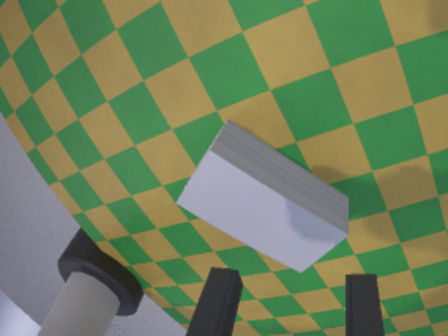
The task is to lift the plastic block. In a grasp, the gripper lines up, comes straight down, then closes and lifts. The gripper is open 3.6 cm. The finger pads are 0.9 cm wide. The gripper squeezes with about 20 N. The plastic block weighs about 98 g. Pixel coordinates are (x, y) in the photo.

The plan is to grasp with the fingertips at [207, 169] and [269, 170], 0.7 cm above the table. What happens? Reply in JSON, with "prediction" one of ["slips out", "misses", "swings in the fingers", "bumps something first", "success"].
{"prediction": "bumps something first"}
